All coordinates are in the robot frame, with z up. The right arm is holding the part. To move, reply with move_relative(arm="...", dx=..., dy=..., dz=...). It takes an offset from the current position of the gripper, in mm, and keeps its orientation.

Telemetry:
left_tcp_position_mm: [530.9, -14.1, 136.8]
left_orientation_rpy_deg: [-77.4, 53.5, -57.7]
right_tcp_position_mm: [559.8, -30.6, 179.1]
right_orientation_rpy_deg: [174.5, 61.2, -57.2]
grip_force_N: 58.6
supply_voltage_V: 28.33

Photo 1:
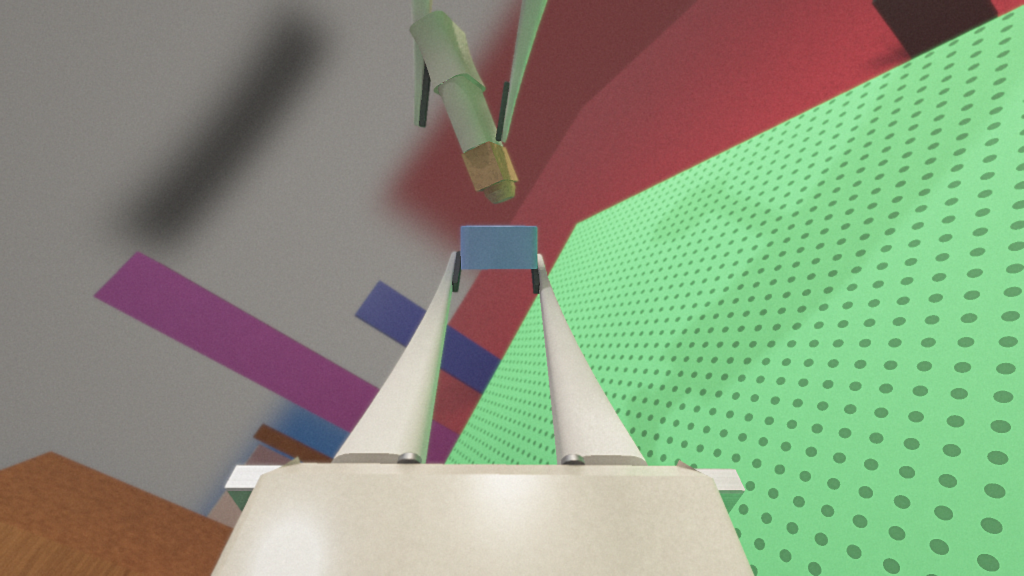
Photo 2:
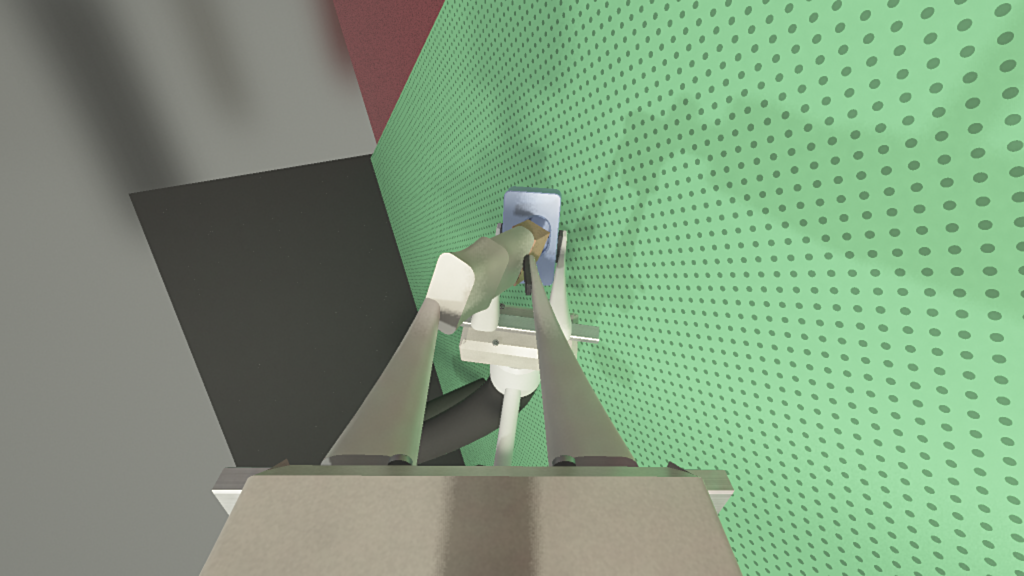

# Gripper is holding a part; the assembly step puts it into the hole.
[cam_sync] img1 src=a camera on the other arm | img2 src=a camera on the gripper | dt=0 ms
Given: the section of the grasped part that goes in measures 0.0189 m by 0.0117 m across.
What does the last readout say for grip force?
58.6 N

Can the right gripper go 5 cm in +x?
move_relative(arm="right", dx=50.0, dy=0.0, dz=0.0)
